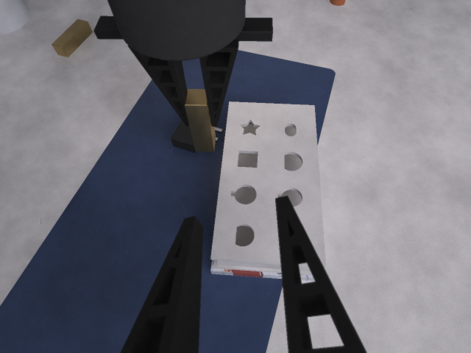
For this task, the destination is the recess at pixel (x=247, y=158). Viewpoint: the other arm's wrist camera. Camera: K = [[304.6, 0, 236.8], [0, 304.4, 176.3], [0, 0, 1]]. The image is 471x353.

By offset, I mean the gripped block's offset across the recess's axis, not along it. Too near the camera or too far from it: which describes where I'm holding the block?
Too far from it.

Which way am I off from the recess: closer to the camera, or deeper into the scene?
Deeper into the scene.

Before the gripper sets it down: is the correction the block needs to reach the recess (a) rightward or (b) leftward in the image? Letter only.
a
